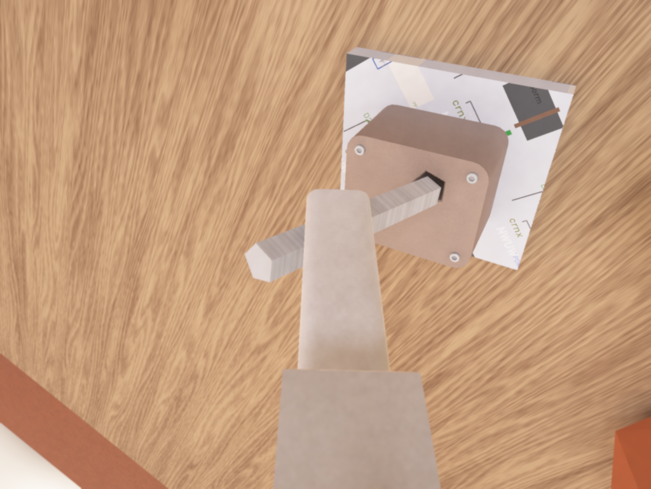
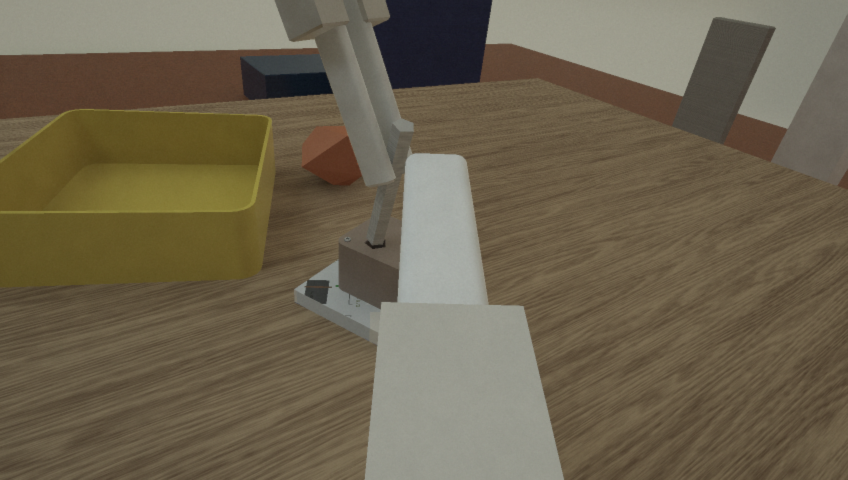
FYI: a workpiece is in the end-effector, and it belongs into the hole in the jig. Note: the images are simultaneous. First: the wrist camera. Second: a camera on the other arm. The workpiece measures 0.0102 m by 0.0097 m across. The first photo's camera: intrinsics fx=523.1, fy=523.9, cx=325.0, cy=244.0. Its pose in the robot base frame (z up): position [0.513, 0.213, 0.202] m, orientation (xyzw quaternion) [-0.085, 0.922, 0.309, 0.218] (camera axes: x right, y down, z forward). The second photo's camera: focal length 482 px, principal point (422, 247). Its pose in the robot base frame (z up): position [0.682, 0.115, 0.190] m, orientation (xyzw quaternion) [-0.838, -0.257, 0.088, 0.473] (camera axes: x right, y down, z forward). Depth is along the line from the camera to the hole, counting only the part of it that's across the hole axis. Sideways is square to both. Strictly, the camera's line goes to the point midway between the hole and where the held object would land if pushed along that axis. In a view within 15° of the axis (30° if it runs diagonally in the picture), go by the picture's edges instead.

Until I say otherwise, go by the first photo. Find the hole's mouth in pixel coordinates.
(428, 187)

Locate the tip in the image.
(428, 191)

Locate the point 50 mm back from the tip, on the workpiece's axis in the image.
(335, 231)

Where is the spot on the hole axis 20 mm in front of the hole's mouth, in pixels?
(409, 215)

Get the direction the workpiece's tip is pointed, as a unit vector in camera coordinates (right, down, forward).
[0.67, -0.30, 0.68]

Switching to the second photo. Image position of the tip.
(375, 238)

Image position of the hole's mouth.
(376, 242)

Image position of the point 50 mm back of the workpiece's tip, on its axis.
(392, 173)

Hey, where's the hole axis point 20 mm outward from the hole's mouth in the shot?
(377, 212)

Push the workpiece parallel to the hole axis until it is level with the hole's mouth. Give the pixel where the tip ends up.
(375, 242)

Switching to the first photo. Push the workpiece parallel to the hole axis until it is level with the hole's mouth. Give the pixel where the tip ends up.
(430, 188)

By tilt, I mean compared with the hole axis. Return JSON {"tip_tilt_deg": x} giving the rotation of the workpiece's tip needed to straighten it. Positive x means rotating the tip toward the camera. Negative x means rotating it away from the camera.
{"tip_tilt_deg": 3}

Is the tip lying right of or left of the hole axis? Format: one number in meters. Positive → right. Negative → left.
+0.001

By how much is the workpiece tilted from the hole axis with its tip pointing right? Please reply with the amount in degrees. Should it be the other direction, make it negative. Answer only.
+18

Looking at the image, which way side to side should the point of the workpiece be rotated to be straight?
Left
